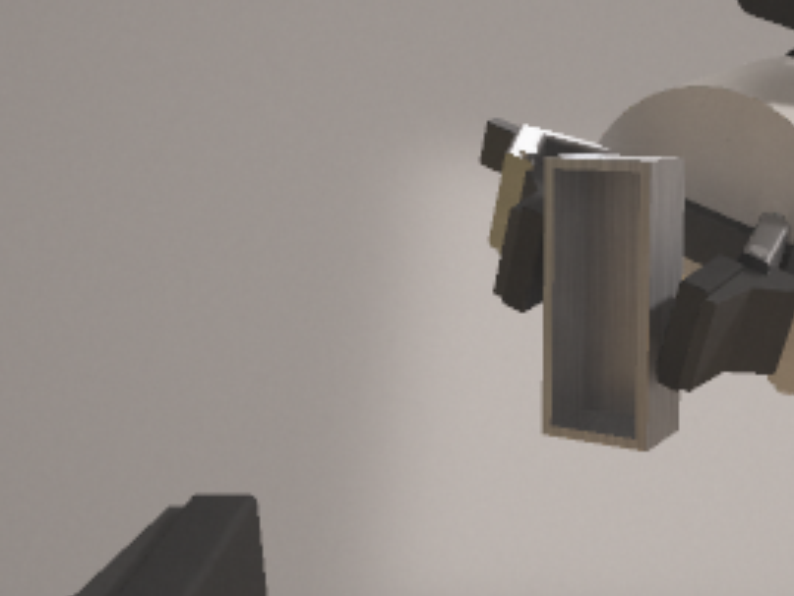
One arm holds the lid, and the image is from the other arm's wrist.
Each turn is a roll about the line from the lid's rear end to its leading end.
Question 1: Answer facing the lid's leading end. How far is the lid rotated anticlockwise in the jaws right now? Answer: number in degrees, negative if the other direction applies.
+19.1
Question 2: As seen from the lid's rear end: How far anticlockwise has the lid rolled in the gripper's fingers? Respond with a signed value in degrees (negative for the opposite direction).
-19.1
